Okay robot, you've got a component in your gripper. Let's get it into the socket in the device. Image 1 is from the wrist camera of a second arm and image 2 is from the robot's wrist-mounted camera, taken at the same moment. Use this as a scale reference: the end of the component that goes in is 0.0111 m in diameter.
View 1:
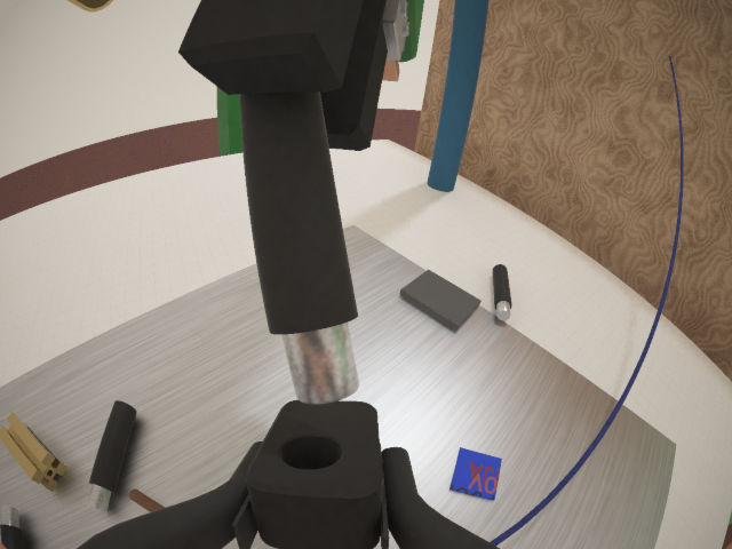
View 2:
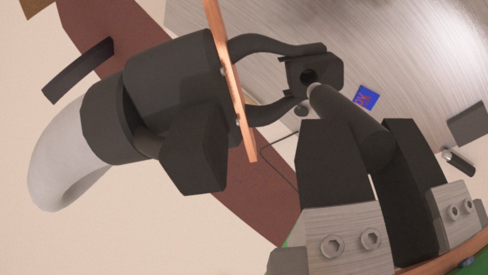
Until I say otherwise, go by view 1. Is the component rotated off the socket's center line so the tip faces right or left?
right
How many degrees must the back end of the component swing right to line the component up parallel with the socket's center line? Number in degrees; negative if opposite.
10
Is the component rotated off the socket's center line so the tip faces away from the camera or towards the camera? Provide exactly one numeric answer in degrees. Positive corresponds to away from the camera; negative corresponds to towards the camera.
-4
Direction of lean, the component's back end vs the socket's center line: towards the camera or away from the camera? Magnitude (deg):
4 degrees away
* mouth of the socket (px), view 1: (310, 450)
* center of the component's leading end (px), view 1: (328, 391)
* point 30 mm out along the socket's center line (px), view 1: (302, 287)
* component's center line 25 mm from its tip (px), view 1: (299, 245)
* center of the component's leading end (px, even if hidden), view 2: (315, 91)
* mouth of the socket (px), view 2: (309, 78)
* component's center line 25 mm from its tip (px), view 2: (332, 107)
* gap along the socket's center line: 12.1 mm
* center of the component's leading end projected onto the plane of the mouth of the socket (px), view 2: (310, 83)
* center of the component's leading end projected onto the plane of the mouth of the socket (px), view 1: (330, 449)
